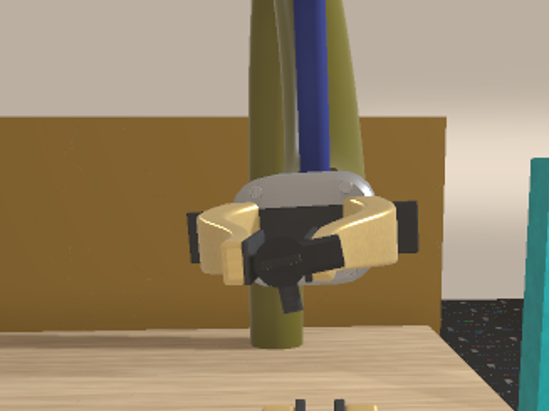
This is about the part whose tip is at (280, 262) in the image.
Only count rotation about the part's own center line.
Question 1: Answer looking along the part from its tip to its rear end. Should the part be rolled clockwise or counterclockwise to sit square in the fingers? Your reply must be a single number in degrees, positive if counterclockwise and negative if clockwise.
-8.9
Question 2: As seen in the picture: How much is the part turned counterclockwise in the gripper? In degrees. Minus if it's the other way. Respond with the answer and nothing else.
8.9
